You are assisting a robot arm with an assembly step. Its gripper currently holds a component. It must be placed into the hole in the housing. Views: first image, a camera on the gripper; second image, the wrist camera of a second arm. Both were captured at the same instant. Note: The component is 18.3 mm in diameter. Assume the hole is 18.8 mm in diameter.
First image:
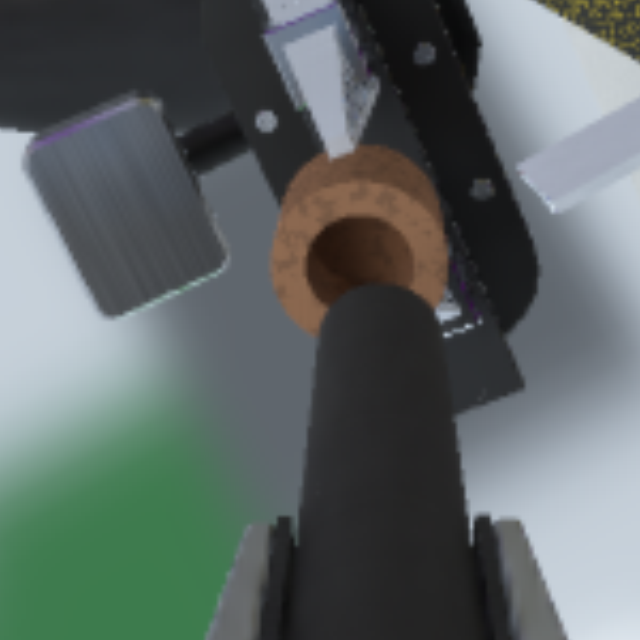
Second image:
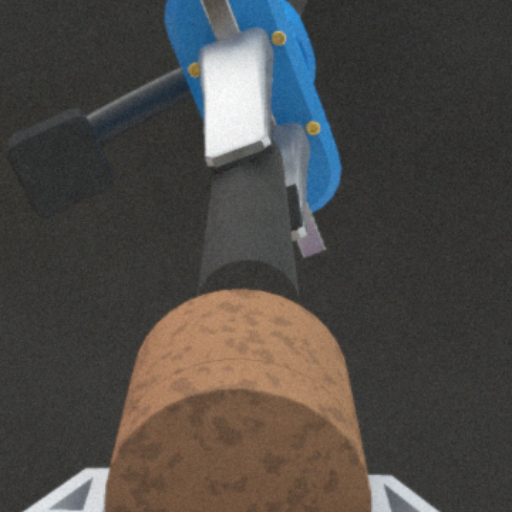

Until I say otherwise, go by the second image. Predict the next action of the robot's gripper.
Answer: Shift the component 1 mm left and 3 mm closer to the camera. Then guide it straight in.
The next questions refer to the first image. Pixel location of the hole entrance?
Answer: (359, 266)
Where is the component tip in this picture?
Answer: (380, 341)
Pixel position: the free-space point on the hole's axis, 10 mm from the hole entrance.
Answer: (359, 289)
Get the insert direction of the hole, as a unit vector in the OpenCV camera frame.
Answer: [-0.01, -0.29, 0.96]
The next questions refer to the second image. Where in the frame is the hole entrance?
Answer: (240, 388)
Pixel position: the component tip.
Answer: (248, 307)
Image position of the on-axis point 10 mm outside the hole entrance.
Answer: (241, 351)
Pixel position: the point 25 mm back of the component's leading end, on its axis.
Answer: (248, 249)
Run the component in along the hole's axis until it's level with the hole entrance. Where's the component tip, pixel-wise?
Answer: (247, 408)
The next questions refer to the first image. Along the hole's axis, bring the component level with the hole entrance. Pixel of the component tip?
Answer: (379, 265)
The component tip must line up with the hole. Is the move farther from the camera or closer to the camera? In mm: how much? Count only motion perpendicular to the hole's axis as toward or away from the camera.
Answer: 0 mm
